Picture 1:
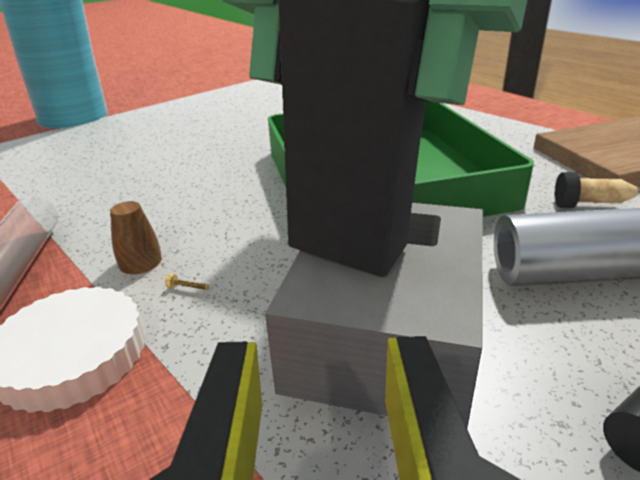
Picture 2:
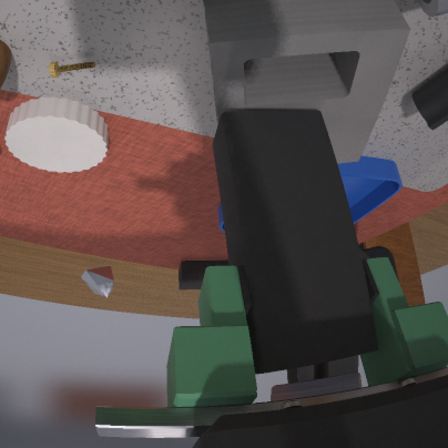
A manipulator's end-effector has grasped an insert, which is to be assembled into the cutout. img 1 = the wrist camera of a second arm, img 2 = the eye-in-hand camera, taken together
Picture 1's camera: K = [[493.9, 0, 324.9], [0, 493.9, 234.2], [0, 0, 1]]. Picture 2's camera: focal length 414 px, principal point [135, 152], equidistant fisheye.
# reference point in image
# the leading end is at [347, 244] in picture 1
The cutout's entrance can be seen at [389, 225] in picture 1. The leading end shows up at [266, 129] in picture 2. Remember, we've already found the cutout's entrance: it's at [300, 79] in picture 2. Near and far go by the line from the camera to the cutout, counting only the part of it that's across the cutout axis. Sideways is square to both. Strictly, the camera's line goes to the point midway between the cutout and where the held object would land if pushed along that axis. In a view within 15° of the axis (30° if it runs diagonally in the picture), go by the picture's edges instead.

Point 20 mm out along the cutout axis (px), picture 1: [390, 182]
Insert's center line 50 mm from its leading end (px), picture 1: [353, 120]
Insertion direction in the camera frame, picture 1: [0.03, 0.85, 0.53]
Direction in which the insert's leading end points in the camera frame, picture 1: [-0.01, 0.82, 0.57]
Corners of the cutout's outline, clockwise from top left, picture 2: [243, 60], [361, 50], [348, 97], [244, 107]
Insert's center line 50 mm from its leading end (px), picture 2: [292, 251]
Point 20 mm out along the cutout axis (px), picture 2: [313, 125]
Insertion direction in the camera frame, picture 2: [0.02, -0.85, 0.53]
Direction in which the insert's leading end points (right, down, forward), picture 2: [-0.04, -0.86, 0.51]
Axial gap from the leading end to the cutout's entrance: 3.7 mm
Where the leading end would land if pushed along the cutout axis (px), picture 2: [264, 121]
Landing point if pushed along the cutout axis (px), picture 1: [347, 252]

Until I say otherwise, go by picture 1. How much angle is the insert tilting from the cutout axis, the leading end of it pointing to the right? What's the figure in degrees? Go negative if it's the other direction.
-2.8

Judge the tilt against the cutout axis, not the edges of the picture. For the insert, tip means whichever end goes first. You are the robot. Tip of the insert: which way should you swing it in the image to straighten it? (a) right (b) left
a

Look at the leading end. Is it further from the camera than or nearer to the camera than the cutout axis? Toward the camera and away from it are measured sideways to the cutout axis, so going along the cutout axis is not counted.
Nearer

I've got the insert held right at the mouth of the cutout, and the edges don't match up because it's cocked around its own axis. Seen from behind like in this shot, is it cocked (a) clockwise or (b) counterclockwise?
a

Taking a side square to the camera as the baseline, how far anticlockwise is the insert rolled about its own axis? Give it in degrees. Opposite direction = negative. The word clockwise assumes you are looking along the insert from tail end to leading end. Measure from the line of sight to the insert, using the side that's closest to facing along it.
-24.0

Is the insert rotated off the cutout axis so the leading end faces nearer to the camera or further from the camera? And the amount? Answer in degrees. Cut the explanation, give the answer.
Further, 2.8°

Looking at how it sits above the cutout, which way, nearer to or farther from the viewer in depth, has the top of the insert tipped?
Toward the viewer
